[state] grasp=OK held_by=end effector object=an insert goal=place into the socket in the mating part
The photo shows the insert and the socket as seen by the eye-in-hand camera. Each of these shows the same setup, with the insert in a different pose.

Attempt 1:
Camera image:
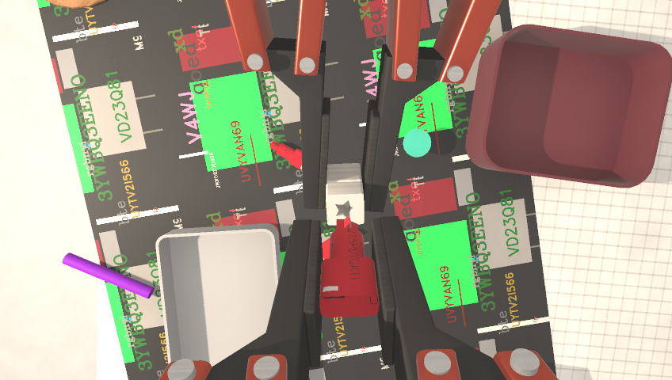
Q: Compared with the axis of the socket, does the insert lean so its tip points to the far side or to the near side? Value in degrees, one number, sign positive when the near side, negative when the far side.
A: 0
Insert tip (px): (345, 224)
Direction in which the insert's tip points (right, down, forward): [0.00, -0.51, 0.86]

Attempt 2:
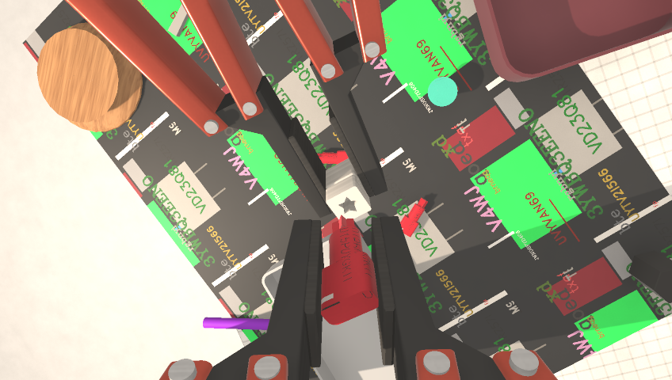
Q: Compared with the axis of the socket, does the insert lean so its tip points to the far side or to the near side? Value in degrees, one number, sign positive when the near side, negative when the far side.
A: 0
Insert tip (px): (343, 223)
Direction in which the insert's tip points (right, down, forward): [-0.03, -0.53, 0.85]

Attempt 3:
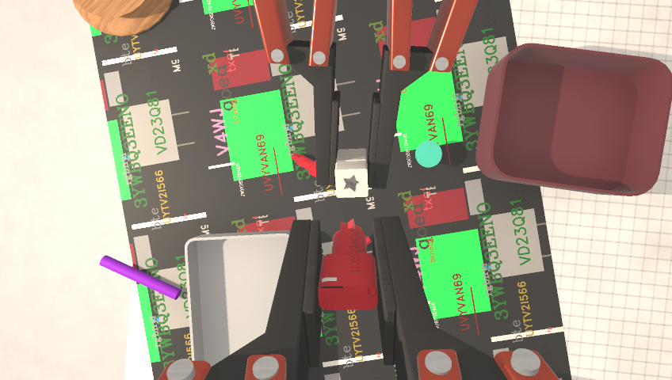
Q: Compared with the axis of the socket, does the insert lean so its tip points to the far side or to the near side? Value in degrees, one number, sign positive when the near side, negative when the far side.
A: -2
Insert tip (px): (350, 227)
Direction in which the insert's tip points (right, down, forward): [0.05, -0.40, 0.91]

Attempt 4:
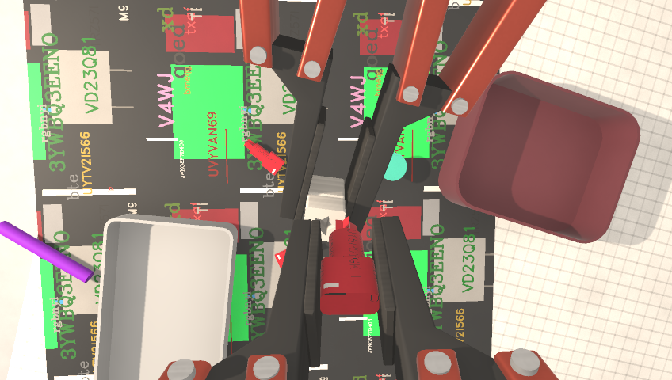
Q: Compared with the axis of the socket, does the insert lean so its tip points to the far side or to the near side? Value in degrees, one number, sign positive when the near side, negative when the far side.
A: -1
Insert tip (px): (344, 225)
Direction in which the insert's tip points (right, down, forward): [-0.02, -0.47, 0.88]

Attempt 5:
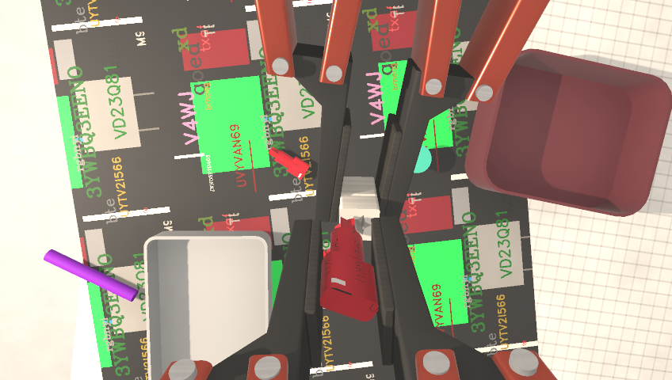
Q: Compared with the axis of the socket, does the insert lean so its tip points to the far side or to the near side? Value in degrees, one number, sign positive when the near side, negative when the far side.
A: 0
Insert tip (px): (346, 224)
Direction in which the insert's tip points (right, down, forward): [0.00, -0.49, 0.87]

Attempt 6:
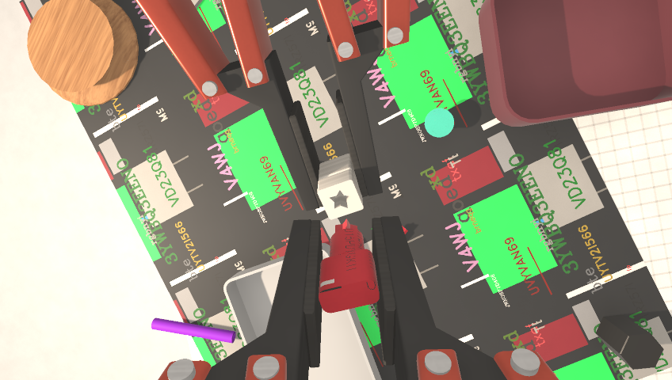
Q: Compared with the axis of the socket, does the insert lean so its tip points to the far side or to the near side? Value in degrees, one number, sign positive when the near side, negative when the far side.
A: -5
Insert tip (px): (346, 228)
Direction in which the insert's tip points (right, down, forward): [0.00, -0.39, 0.92]

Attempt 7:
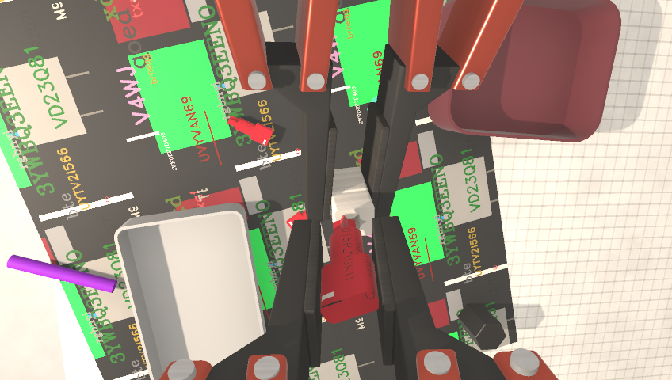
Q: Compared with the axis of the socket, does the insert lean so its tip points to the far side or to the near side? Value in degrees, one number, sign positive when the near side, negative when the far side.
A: -8
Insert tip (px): (344, 223)
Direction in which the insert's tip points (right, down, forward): [-0.02, -0.52, 0.85]

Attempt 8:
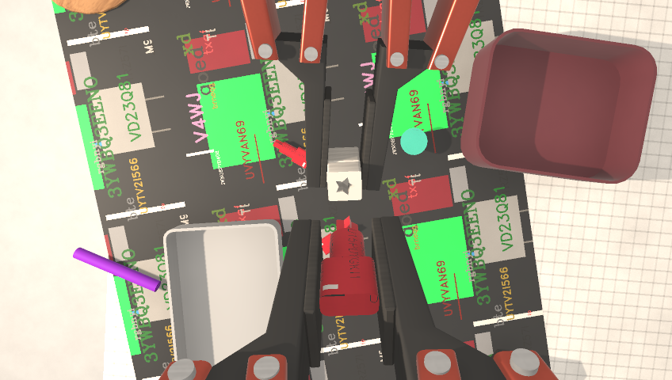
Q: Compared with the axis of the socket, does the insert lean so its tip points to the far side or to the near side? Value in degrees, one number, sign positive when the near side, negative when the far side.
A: 0
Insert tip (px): (346, 224)
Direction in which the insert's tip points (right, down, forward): [0.00, -0.49, 0.87]
